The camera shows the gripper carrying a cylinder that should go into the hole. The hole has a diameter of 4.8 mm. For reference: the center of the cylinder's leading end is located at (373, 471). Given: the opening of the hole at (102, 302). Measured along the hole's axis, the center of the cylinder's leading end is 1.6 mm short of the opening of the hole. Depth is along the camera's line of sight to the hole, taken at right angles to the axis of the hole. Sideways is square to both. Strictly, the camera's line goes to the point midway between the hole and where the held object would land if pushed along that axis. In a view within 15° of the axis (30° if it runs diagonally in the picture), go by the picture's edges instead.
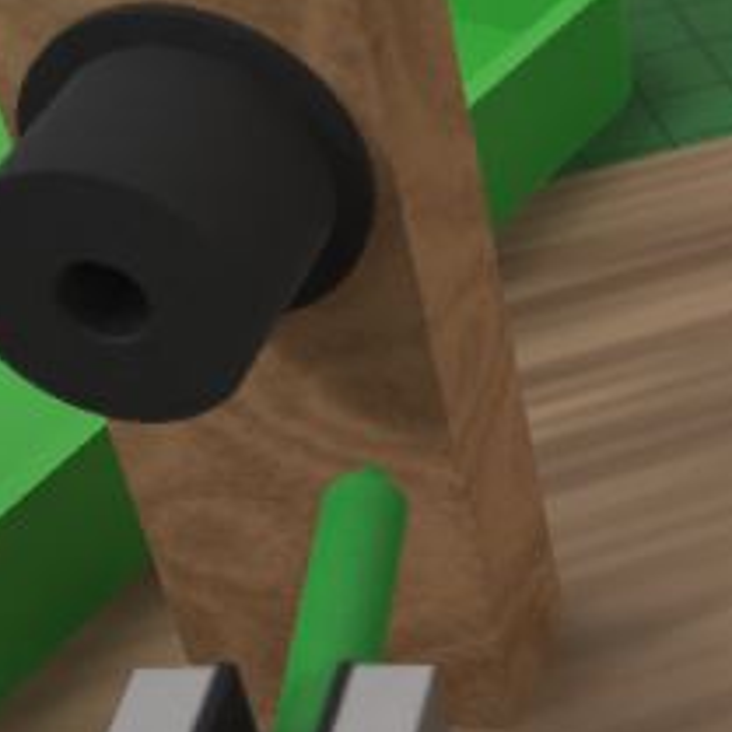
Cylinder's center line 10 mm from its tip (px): (347, 605)
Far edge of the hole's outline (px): (87, 331)
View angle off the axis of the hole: 44 degrees
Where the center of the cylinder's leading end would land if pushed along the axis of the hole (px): (382, 453)
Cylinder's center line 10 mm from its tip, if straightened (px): (309, 598)
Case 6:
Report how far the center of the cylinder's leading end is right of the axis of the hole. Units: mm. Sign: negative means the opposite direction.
+16.0
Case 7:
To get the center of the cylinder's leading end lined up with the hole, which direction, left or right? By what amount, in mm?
Left, 16.0 mm
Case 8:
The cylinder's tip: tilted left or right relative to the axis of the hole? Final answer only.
Left
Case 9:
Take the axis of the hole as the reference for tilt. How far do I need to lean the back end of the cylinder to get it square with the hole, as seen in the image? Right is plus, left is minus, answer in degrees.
-10°
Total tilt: 11 degrees
